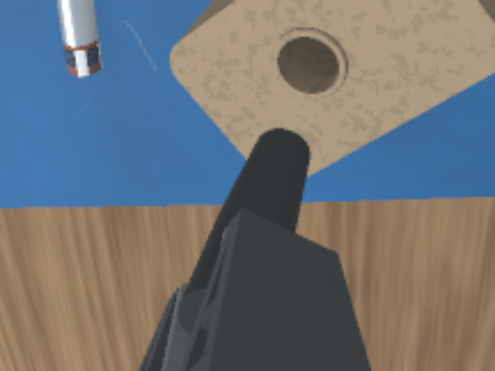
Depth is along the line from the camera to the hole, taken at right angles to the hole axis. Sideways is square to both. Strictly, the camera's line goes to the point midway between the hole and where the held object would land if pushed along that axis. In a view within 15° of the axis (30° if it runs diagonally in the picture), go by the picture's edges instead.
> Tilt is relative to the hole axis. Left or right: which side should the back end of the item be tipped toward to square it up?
Left
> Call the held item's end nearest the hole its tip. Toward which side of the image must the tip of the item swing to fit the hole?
Right
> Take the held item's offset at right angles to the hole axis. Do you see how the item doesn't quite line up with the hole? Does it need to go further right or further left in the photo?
It needs to go further left.
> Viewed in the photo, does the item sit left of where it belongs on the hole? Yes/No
No
